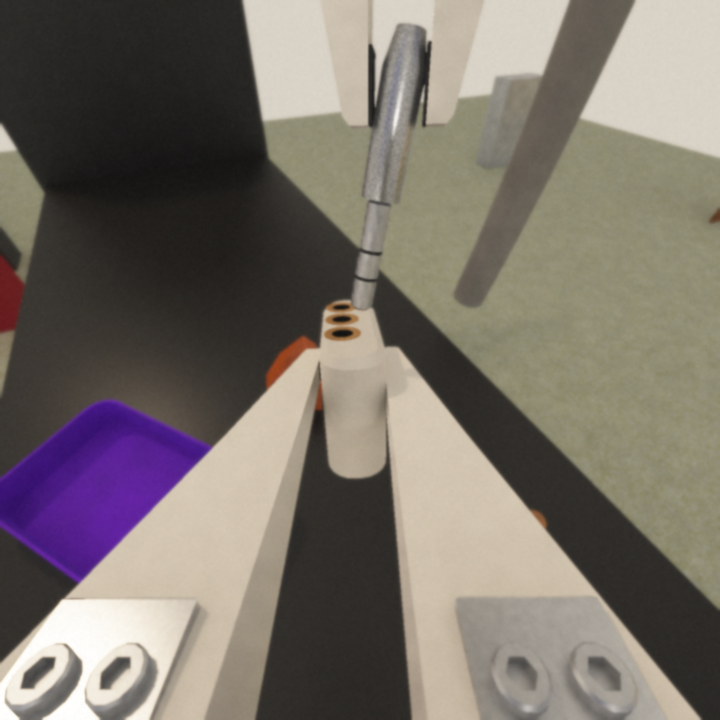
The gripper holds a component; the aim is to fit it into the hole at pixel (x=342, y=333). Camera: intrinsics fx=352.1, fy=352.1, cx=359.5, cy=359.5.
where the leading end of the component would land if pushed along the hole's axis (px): (361, 332)
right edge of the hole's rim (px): (353, 333)
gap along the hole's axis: 8 mm
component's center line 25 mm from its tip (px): (376, 220)
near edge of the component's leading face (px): (360, 310)
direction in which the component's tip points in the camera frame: [-0.17, 0.86, 0.49]

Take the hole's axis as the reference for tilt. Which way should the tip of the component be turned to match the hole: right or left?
Right

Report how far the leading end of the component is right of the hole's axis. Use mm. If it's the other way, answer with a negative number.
6
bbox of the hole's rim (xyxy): [331, 329, 353, 337]
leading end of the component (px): (360, 307)

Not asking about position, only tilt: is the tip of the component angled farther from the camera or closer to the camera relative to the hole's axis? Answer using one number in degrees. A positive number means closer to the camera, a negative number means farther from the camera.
-3
